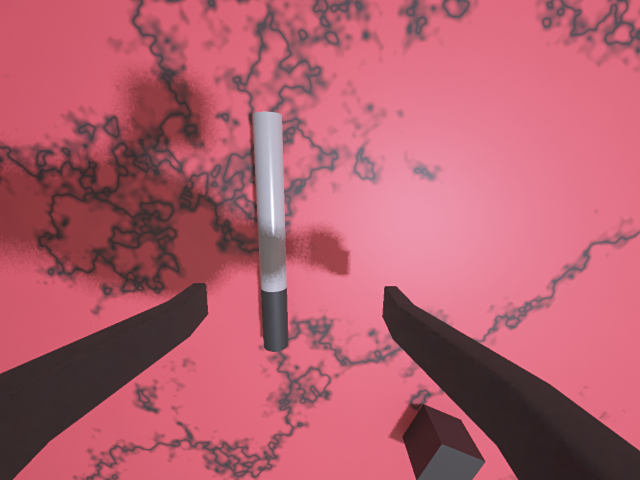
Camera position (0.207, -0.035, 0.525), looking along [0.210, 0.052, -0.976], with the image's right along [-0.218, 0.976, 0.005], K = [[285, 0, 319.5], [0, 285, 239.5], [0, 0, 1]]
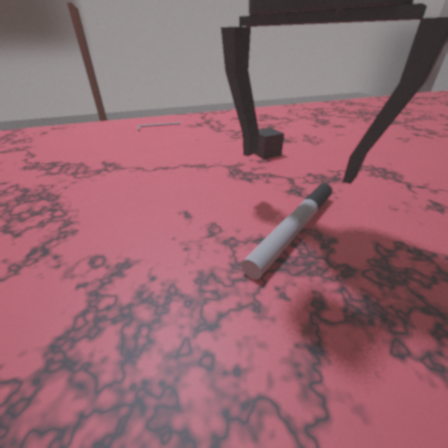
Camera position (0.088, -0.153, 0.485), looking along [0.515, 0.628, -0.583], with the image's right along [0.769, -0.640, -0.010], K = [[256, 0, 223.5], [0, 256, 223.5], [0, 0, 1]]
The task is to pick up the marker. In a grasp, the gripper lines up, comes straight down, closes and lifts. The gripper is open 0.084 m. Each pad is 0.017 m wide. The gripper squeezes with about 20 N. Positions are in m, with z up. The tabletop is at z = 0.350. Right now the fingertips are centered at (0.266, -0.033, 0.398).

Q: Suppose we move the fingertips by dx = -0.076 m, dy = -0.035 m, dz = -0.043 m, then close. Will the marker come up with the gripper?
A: Yes

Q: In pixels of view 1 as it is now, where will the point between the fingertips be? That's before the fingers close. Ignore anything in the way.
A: (268, 134)

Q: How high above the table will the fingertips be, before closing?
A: 0.005 m

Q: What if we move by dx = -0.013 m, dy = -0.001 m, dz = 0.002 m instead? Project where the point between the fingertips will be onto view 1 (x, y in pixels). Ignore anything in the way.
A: (297, 276)

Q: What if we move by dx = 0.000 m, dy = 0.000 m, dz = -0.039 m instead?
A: (300, 273)

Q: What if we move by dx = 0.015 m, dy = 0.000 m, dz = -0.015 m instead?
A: (292, 313)
